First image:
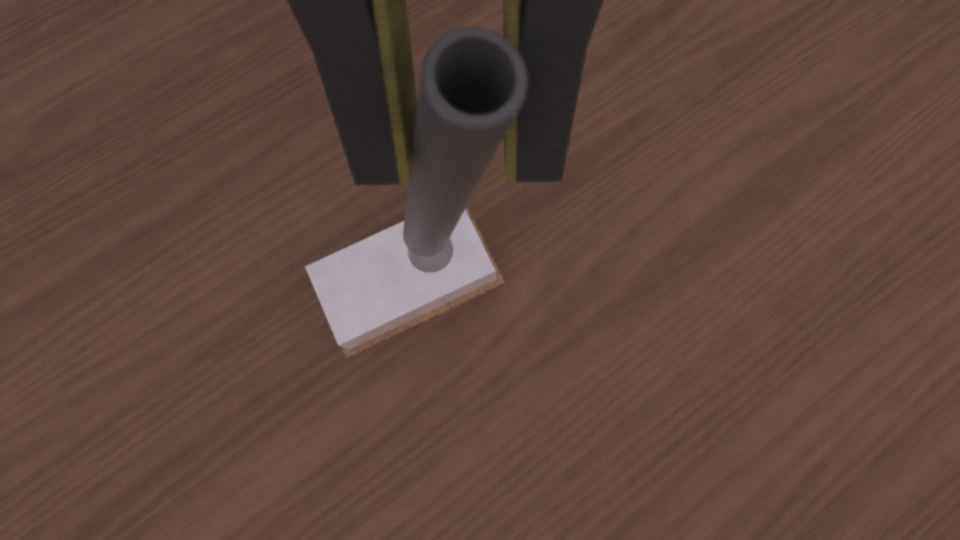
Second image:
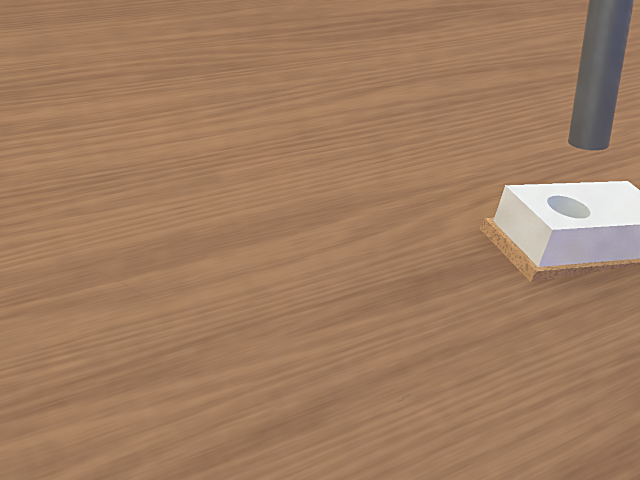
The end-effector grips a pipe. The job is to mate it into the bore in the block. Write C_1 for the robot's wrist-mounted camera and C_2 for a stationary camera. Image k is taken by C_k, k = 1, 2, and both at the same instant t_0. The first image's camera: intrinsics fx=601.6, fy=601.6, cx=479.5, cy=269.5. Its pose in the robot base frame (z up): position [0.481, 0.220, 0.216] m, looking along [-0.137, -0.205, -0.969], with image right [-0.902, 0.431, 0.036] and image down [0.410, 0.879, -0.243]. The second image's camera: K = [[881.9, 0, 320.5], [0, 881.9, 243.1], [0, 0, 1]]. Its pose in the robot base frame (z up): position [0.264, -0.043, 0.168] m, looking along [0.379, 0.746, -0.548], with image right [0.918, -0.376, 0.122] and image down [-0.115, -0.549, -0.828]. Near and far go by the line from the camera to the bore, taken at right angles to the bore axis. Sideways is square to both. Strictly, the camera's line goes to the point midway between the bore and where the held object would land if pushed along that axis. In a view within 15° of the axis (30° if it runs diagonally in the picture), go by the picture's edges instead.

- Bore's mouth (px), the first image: (430, 250)
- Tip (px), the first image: (425, 234)
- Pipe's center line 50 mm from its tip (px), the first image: (438, 192)
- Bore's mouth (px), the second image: (568, 206)
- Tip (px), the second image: (588, 143)
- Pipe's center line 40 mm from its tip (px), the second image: (607, 25)
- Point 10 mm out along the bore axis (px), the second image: (578, 182)
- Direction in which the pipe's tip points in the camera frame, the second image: [-0.02, 0.89, 0.45]
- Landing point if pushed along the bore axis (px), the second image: (564, 204)
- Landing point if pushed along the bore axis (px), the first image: (433, 254)
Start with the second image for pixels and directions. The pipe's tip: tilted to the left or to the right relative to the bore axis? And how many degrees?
Right, 11 degrees
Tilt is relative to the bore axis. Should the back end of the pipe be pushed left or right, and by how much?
Right, 11°
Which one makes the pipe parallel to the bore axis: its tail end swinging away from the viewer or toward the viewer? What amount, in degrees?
Toward, 1 degree
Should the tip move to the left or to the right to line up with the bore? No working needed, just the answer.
Right
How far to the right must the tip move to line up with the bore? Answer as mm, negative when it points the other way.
1.6
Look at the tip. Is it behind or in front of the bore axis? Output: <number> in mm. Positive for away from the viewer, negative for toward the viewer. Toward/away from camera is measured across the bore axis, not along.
0.9
